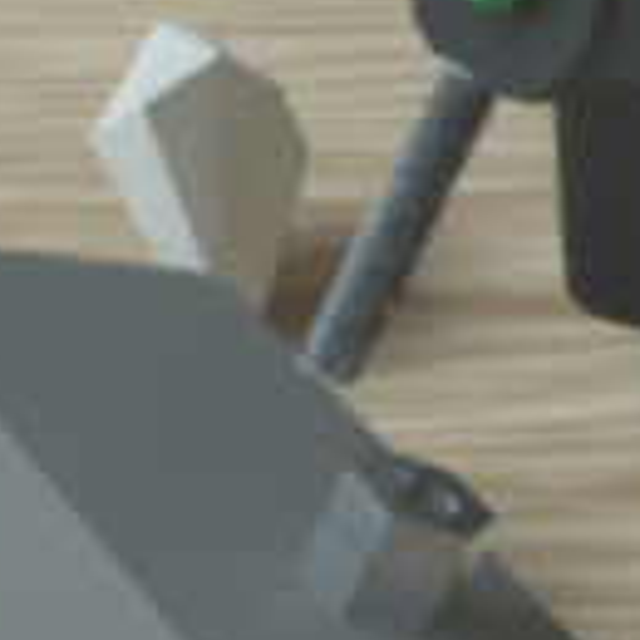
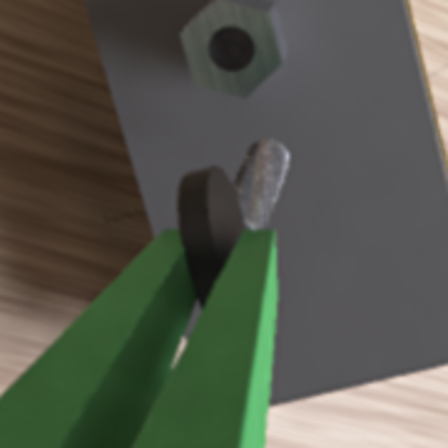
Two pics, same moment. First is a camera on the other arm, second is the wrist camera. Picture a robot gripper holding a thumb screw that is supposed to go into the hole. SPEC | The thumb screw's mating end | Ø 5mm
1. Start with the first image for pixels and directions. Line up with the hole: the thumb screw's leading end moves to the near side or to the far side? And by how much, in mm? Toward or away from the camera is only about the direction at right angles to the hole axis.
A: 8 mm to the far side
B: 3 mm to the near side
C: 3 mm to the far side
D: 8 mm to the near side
D
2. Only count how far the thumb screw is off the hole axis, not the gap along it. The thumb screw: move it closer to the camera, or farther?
Closer
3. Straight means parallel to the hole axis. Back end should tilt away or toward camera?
toward
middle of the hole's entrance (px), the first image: [424, 492]
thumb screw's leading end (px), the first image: [326, 372]
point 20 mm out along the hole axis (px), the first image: [543, 255]
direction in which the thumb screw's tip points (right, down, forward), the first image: [-0.47, 0.86, 0.19]
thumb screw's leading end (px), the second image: [268, 158]
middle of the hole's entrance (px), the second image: [231, 48]
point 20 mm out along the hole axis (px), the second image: [213, 81]
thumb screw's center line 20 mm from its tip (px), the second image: [241, 221]
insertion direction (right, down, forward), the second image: [-0.06, -0.25, 0.97]
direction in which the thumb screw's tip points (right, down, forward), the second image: [0.01, -0.33, 0.94]
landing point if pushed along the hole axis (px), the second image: [269, 155]
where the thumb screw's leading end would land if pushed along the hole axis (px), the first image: [316, 391]
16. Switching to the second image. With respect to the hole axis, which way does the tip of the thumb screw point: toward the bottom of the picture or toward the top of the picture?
up
